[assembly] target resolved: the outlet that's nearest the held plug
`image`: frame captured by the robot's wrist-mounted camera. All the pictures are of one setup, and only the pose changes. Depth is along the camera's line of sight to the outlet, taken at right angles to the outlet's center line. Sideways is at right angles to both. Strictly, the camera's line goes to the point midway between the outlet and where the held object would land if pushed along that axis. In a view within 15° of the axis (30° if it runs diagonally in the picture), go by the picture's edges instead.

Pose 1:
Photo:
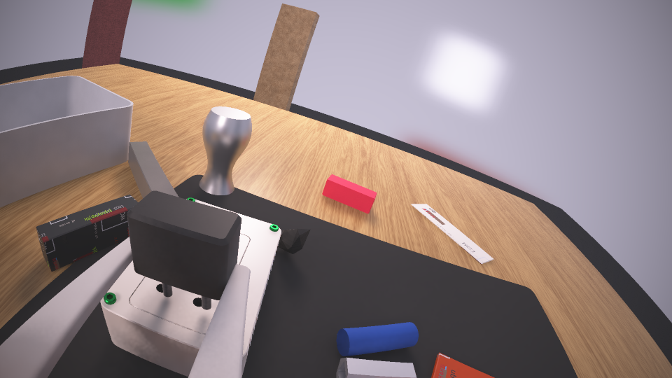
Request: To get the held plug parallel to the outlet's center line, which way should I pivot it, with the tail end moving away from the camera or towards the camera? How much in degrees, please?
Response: 1 degree towards

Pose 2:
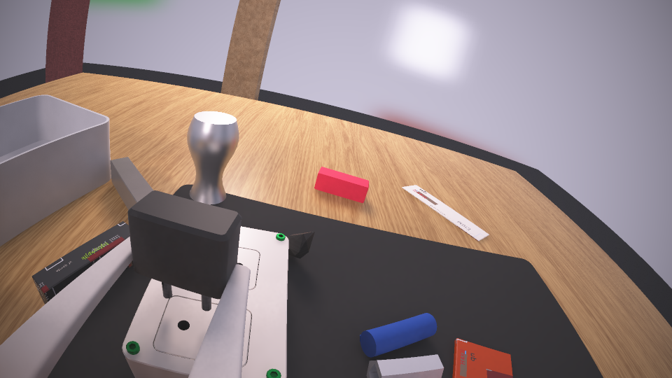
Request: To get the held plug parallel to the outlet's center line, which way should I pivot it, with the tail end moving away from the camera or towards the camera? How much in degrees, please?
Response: 5 degrees towards
